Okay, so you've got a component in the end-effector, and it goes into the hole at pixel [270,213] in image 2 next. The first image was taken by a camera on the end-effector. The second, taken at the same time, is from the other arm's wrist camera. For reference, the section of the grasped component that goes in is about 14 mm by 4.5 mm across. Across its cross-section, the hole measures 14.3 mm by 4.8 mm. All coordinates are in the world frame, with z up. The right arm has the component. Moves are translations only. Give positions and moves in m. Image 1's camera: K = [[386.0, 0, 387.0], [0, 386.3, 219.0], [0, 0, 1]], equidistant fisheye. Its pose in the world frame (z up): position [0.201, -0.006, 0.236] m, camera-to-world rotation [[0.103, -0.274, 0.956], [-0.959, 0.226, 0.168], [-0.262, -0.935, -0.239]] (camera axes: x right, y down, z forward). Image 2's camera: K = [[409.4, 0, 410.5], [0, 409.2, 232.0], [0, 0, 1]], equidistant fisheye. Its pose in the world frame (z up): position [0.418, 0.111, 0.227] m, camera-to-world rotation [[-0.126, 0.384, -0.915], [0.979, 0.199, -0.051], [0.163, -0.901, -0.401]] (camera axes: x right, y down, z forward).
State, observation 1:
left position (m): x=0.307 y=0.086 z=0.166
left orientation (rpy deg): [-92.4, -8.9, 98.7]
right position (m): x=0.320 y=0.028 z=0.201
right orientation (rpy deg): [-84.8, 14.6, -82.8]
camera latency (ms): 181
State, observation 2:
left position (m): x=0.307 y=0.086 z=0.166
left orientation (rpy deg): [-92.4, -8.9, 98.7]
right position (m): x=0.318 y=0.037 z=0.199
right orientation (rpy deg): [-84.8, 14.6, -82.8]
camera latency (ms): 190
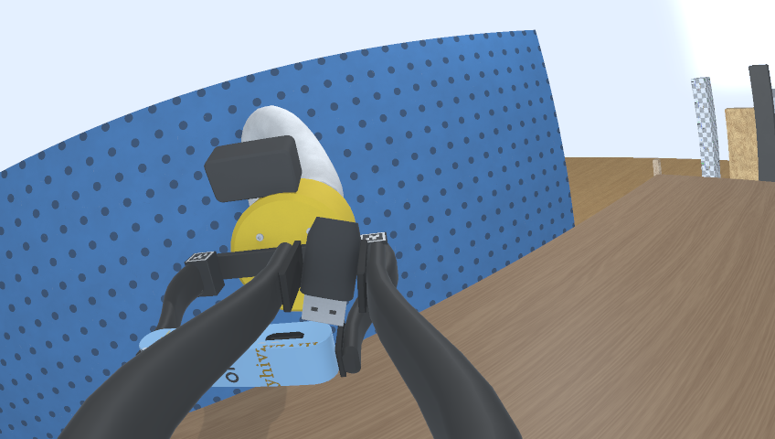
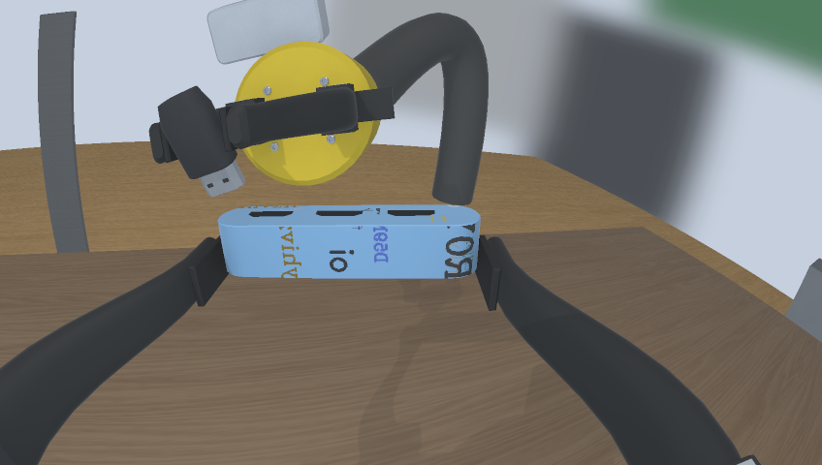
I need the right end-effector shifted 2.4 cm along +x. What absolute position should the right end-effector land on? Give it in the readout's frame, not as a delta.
x=0.342 y=0.037 z=0.199
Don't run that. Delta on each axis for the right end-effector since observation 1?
x=-0.002 y=0.009 z=-0.002
